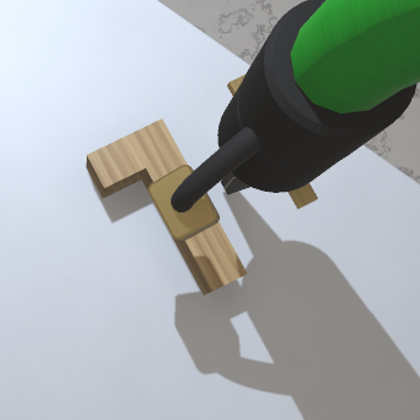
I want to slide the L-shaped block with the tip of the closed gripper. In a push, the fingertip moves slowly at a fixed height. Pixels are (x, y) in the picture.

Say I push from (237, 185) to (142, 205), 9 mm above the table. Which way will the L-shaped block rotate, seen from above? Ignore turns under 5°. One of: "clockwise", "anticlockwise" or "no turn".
no turn

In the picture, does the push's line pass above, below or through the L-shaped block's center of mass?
Through it

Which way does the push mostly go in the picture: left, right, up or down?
left
